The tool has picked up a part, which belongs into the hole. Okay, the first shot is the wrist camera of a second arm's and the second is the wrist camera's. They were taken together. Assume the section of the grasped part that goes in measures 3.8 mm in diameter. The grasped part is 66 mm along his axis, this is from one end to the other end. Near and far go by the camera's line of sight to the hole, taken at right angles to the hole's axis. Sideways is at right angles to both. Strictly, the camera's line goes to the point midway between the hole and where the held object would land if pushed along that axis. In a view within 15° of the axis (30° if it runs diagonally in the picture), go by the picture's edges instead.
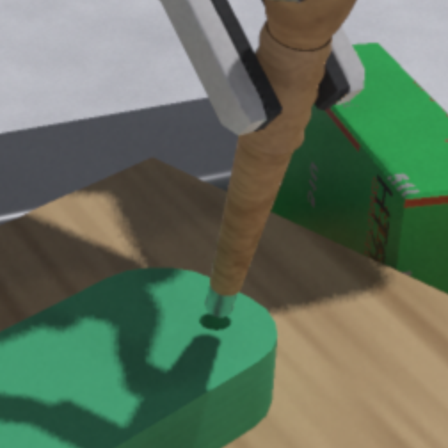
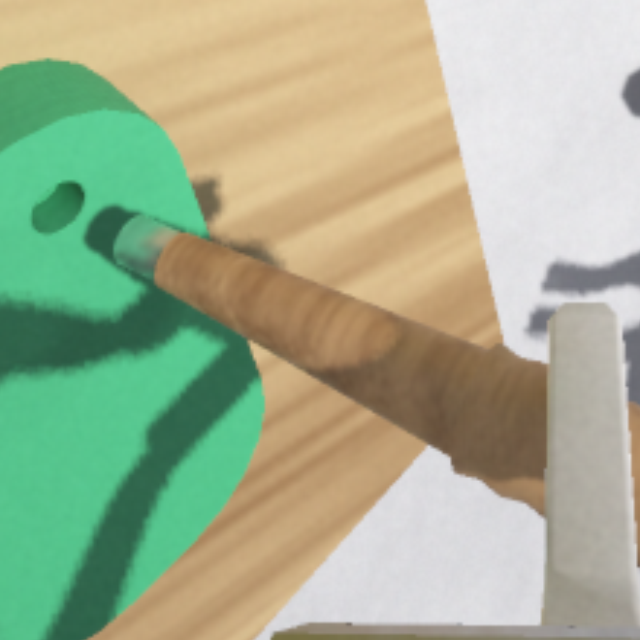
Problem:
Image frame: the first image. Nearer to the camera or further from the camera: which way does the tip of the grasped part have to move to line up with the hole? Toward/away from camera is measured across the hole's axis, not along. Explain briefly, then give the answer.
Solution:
The first image: tip at (218, 306), hole at (214, 320)
The second image: tip at (130, 238), hole at (58, 208)
Let g be the gap along the axis, d the offset away from the first image's camera, and s the offset to the right in the first image
s ≈ 0.4 mm
In the first image it looks 1.9 mm out along the axis: 0.84 g + 0.55 d = 1.9
In the second image it looks 5.8 mm out along the axis: 0.64 g - 0.68 d - 0.36 s = 5.8
Solving: g = 4.9 mm, d = -4.1 mm
So: Further
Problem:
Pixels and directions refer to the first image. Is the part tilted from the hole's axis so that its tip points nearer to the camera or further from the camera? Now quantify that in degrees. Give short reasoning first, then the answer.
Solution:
If it were straight, the part would be seen about 57° from end-on
It's seen about 42° from end-on
Its back end leans 57 - 42 = 15° nearer to the camera, so its tip points further from the camera
So: 15° further
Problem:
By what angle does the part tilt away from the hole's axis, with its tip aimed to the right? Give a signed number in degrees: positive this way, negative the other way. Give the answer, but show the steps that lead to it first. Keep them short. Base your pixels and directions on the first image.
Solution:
Tip at (218, 306)
30 mm back along its center line: (265, 145)
If it were straight, that would be at (231, 102)
The difference has a component of 36.1 px to the right
At about 8.3 px/mm, that's 36.1 / 8.3 = 4.3 mm
Its back end leans asin(4.3 / 30) = 8° that way, so its tip points to the left
So: -8
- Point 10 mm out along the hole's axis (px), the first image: (218, 258)
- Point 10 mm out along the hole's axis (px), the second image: (115, 271)
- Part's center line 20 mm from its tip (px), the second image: (331, 335)
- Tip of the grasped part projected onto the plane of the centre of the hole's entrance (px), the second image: (102, 209)
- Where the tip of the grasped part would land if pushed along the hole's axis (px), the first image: (216, 337)
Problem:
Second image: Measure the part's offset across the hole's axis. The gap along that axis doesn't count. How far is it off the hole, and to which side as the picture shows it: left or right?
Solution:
2.2 mm to the right
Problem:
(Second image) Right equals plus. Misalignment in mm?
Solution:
2.2 mm
